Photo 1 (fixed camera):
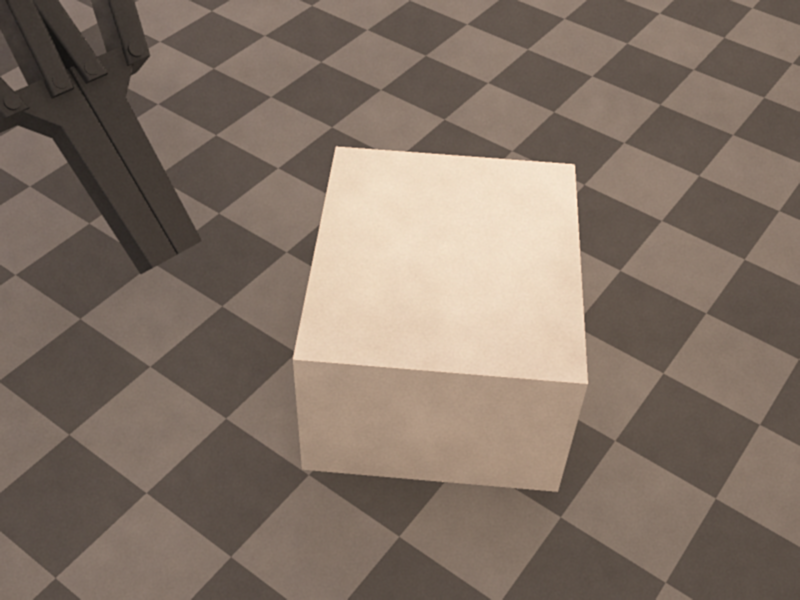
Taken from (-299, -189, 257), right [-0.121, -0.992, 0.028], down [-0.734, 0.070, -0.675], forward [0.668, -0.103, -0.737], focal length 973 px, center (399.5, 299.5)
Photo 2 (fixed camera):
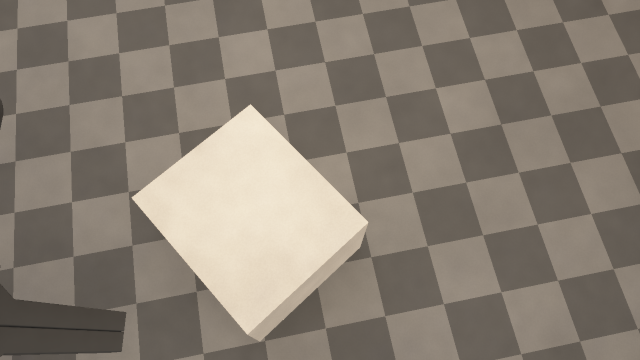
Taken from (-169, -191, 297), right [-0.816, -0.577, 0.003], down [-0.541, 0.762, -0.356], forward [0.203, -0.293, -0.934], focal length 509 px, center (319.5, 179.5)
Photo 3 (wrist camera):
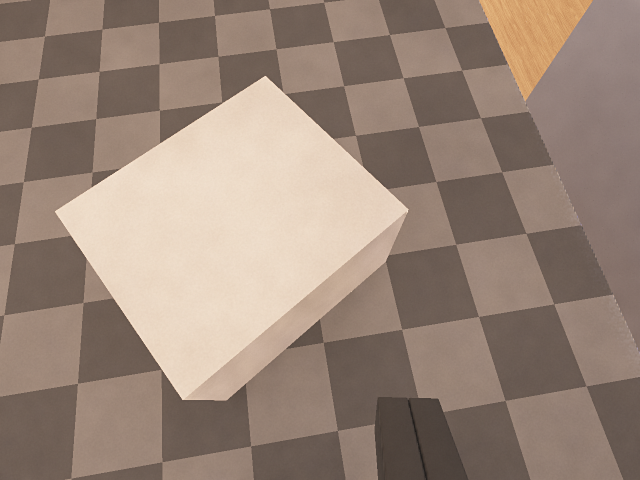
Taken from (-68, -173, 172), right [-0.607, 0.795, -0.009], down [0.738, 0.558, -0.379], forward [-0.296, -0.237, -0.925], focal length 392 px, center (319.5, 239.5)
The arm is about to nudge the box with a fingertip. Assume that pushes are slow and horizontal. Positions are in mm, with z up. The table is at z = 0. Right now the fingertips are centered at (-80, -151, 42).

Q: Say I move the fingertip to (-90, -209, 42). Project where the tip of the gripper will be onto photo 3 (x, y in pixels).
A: (278, 277)

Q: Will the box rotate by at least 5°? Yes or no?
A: No

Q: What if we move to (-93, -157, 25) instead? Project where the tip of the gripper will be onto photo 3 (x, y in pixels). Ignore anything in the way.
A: (399, 371)

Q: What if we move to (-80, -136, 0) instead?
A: (416, 436)

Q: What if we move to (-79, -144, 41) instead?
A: (421, 434)

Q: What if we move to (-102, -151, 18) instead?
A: (424, 362)
